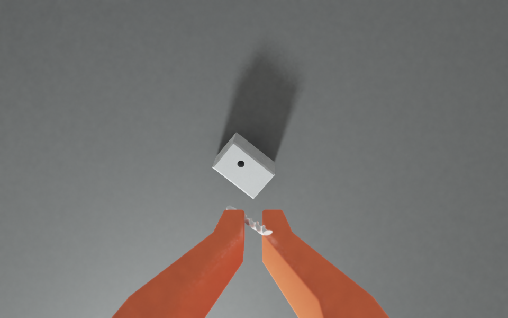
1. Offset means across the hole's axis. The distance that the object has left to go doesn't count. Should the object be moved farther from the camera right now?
No
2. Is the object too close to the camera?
No.
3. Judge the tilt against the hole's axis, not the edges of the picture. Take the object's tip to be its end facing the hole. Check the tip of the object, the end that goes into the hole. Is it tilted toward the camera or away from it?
Away from it
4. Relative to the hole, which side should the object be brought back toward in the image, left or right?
Right
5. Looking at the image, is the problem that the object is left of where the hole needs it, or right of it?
It's left of it.
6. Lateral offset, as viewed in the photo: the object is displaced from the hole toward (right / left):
Left
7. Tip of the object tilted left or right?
Left
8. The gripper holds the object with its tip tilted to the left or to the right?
The tip is tilted to the left.
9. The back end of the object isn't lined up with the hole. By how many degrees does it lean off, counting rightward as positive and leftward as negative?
+14°
